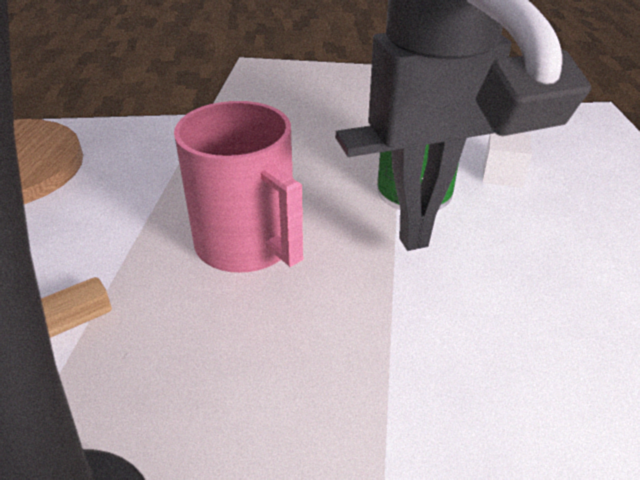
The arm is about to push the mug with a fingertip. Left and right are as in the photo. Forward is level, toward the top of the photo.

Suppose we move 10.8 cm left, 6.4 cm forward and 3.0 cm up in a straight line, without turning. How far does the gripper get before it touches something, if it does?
About 8.8 cm
